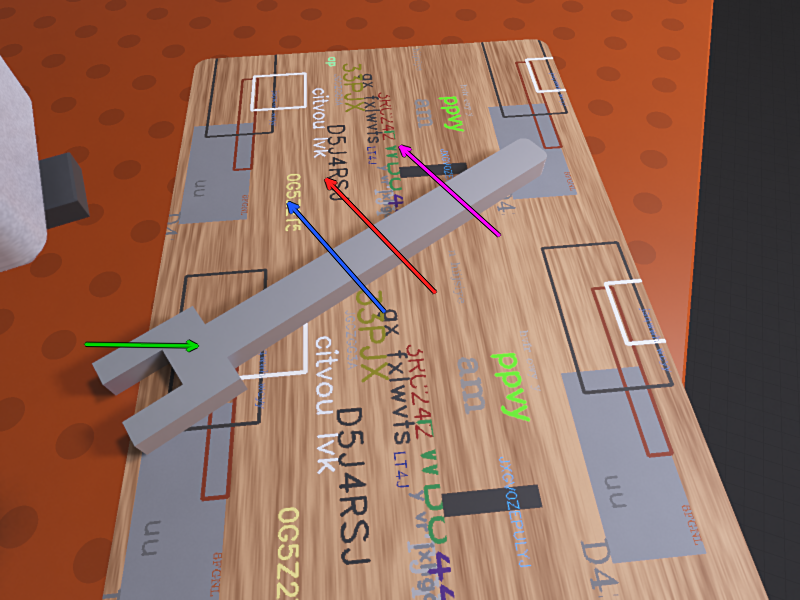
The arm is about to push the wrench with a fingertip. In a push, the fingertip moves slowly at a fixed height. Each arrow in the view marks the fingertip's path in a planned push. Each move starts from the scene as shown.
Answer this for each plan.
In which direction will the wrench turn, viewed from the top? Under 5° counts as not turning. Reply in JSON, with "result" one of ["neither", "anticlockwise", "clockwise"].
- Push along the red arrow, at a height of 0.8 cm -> {"result": "anticlockwise"}
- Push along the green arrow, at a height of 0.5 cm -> {"result": "anticlockwise"}
